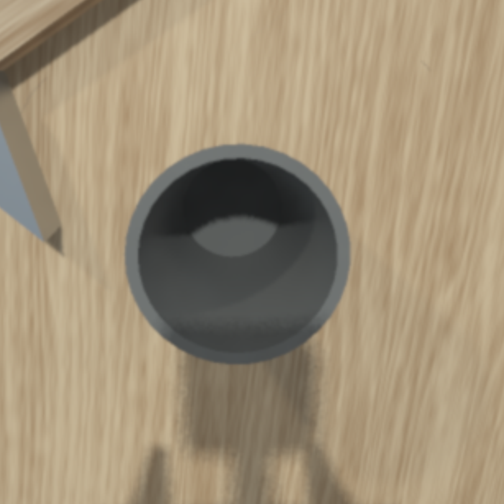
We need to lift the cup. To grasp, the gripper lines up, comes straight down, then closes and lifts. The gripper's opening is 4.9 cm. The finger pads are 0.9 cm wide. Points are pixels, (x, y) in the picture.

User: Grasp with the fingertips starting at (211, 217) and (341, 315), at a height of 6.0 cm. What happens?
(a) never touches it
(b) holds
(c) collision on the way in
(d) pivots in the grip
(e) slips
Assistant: b
